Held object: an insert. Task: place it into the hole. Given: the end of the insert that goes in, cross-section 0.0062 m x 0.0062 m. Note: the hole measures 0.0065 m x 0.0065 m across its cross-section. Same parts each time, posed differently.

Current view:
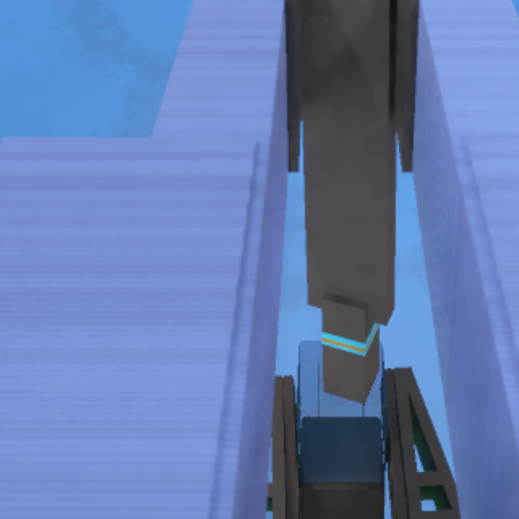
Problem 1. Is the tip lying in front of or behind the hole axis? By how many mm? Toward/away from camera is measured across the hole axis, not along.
2.2 mm in front
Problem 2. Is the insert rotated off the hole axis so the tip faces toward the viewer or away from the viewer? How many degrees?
1° toward
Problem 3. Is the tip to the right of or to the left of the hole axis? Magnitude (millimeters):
1.5 mm right
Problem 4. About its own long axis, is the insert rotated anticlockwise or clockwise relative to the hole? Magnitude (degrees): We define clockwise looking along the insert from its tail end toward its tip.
21° clockwise

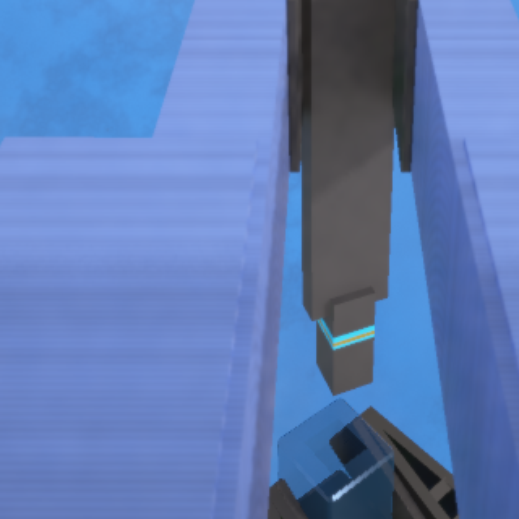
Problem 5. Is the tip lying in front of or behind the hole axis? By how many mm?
3.5 mm behind
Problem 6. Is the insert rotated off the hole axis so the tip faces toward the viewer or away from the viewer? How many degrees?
0°
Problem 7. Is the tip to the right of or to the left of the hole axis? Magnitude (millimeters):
1.2 mm right
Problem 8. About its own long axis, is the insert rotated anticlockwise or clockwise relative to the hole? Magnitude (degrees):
16° clockwise

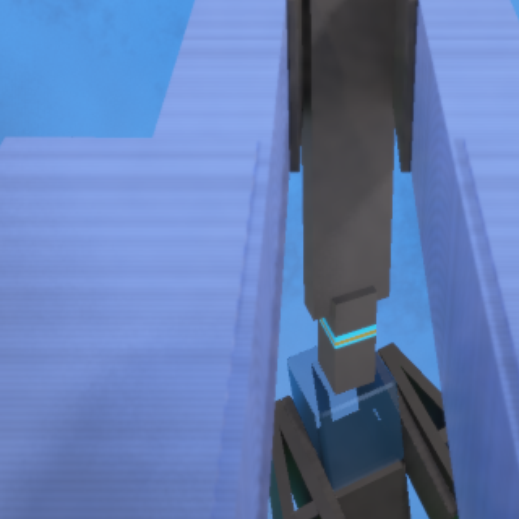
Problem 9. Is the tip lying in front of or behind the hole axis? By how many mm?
1.6 mm in front
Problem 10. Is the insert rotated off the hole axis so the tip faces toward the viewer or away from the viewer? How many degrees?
3° away
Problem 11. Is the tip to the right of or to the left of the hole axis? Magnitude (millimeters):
0.8 mm right
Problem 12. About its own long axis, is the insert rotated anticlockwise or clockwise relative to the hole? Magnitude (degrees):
1° clockwise

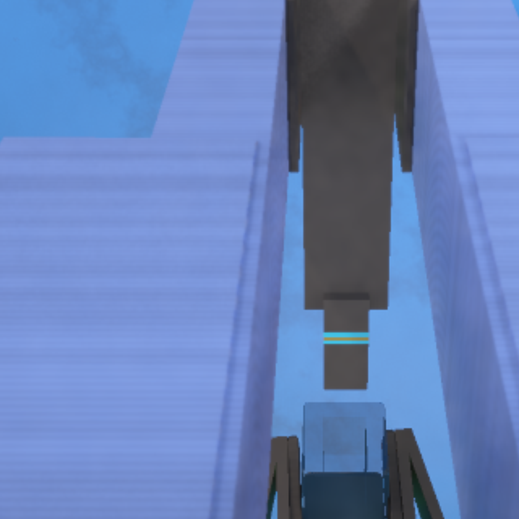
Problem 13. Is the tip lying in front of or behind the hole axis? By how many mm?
0.0 mm
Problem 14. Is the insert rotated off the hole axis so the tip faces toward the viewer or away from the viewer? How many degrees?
0°
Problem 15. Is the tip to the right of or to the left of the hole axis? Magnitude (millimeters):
0.0 mm
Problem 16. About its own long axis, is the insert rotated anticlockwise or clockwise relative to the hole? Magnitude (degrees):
0°

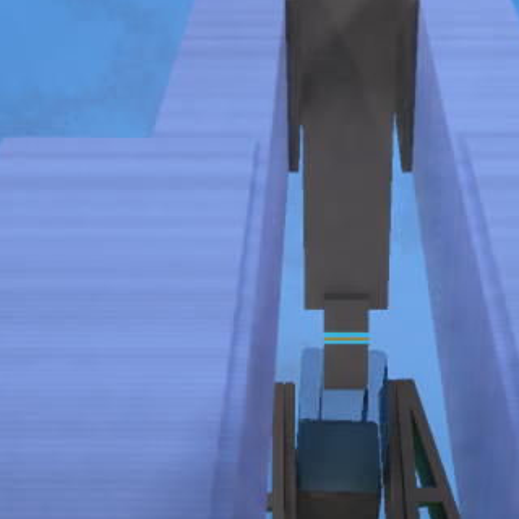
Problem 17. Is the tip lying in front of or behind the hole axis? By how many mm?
1.4 mm behind
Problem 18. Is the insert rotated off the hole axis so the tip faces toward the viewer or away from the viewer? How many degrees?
3° toward
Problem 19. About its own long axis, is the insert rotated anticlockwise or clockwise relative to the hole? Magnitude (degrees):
0°

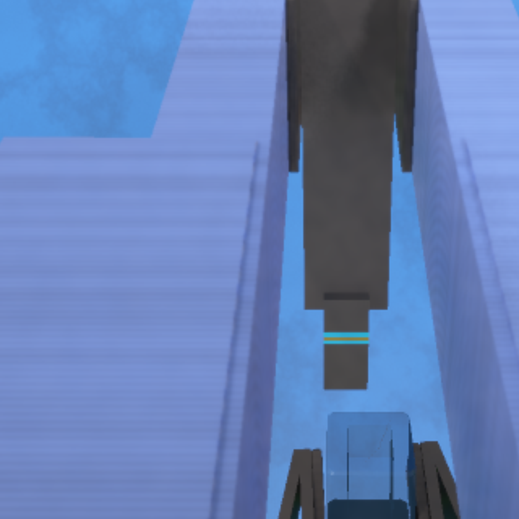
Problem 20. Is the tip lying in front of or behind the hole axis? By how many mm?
0.4 mm in front
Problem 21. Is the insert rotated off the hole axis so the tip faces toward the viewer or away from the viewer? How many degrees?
11° away
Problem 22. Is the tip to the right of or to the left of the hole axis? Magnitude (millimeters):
3.7 mm left
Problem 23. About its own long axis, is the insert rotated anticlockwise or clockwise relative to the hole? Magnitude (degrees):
0°
